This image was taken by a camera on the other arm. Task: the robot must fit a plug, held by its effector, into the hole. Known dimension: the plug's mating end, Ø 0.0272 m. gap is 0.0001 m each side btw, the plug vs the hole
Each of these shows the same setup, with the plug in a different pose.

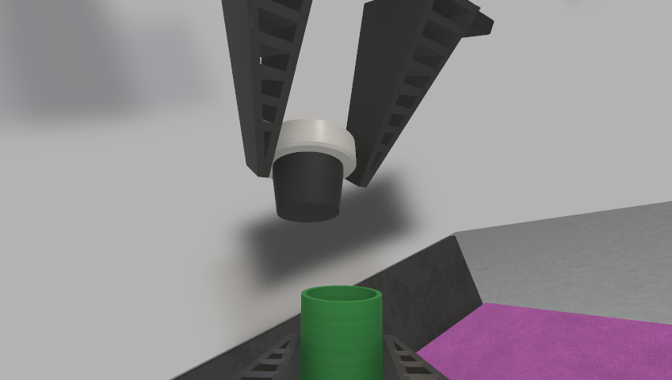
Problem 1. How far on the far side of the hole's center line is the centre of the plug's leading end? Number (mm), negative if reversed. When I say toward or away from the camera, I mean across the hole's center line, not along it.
-9.5
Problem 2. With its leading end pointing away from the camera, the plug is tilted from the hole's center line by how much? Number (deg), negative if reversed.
-15
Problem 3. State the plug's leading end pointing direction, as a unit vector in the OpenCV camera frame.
[0.04, 0.92, -0.38]

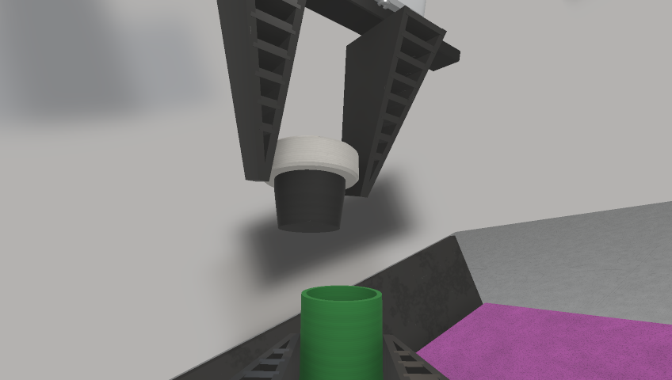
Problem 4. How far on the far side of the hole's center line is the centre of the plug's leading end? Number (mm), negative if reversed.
-7.7
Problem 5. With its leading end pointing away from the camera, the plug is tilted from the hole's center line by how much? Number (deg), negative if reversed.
-8
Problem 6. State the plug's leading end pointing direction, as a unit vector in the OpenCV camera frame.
[0.00, 0.96, -0.27]

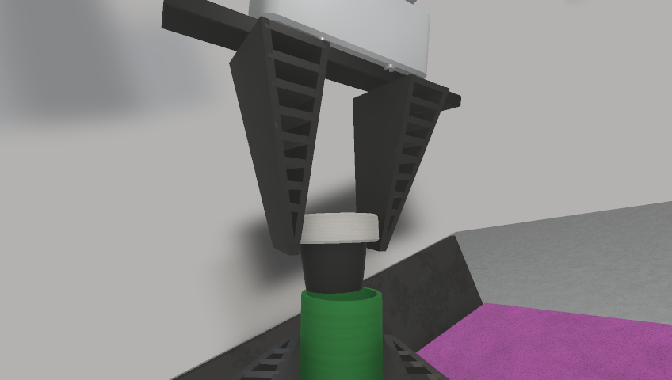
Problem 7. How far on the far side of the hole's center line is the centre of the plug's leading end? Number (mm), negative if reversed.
5.4
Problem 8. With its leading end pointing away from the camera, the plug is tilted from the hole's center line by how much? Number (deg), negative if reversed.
-1
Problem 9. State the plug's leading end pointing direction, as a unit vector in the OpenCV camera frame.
[0.03, 0.99, -0.15]

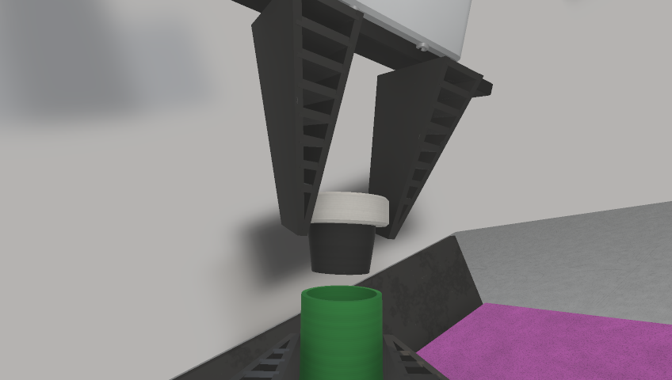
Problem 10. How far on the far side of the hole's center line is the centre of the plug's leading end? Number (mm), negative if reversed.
1.9
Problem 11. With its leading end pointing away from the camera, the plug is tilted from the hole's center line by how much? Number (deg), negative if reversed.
-2
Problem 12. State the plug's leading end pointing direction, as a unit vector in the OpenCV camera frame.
[-0.03, 0.99, -0.16]

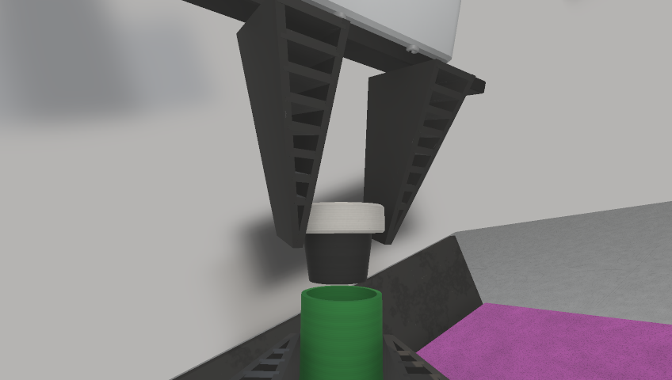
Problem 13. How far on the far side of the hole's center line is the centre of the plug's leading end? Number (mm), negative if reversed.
2.2
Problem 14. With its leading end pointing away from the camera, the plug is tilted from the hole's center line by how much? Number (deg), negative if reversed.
0
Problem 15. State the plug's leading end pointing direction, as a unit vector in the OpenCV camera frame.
[0.01, 0.99, -0.13]
